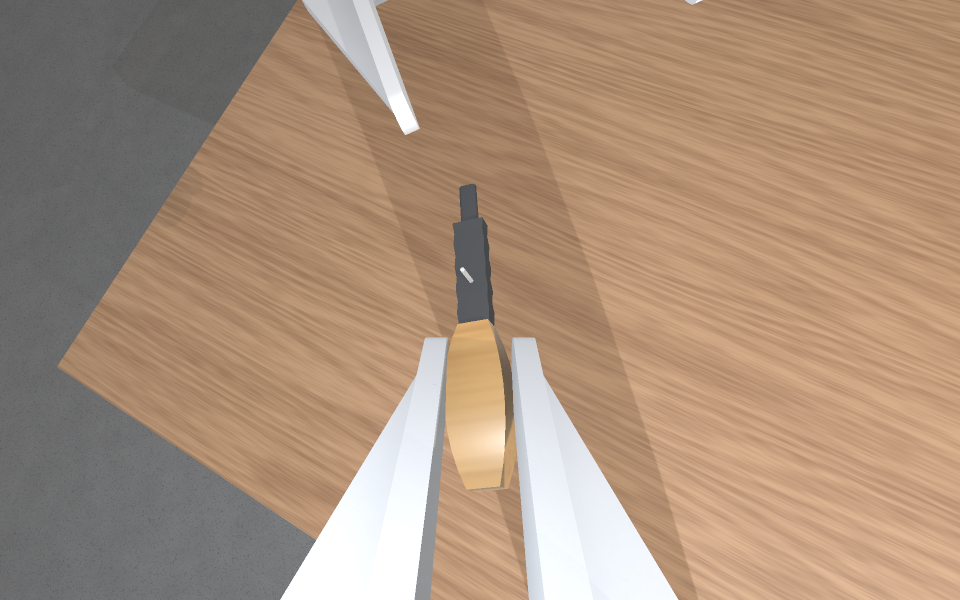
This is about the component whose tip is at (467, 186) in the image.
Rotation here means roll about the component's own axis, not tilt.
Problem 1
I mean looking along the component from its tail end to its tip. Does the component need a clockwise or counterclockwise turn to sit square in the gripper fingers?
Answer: Clockwise

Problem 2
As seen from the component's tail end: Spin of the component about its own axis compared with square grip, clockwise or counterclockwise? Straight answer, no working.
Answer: Counterclockwise
